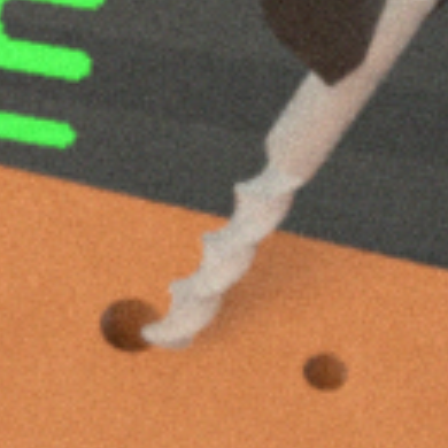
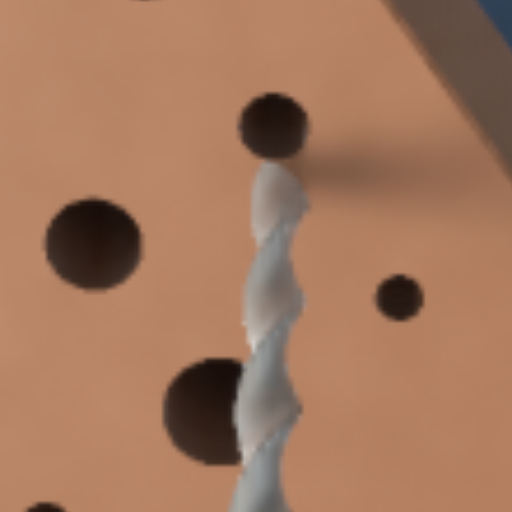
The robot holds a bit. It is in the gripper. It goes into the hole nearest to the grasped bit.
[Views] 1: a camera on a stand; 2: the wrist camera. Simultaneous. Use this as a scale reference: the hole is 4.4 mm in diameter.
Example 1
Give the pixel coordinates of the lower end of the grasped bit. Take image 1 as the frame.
(166, 336)
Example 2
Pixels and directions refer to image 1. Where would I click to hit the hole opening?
(131, 325)
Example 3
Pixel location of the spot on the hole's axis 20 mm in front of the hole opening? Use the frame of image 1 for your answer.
(141, 166)
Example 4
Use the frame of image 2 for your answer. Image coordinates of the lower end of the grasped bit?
(281, 181)
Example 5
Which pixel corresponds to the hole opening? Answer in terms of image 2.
(273, 127)
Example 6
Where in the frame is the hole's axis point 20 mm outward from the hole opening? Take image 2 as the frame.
(254, 254)
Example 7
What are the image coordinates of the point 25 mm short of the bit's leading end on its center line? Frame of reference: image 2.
(266, 467)
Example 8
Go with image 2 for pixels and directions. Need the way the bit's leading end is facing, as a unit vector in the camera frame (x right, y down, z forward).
[-0.01, -0.47, 0.88]
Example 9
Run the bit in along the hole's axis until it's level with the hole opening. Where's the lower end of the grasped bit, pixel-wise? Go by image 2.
(283, 171)
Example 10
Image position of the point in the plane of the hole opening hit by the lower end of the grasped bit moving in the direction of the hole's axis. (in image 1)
(165, 348)
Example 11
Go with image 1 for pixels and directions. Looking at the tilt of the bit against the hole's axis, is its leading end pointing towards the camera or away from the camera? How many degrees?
away, 10°
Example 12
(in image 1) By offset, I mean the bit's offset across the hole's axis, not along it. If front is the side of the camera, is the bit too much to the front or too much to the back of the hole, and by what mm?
Too much to the front, 2 mm.
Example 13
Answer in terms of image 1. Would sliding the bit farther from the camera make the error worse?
No
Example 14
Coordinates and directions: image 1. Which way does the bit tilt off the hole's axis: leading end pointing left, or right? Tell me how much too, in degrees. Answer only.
left, 11°
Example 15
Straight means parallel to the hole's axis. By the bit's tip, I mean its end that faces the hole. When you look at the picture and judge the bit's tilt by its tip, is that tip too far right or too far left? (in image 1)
The tip is too far left.
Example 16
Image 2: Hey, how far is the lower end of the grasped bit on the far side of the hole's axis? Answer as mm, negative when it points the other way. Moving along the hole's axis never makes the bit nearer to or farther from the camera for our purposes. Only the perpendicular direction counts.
3
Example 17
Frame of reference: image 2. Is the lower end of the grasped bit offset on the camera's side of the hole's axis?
no
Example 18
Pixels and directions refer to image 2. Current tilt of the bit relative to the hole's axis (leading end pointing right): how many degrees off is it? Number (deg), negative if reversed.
-3
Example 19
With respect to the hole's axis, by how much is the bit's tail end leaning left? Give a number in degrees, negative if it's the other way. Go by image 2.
-3
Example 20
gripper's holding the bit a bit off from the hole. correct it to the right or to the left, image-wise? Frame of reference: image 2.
to the left
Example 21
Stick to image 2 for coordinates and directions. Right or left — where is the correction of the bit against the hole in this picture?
Left
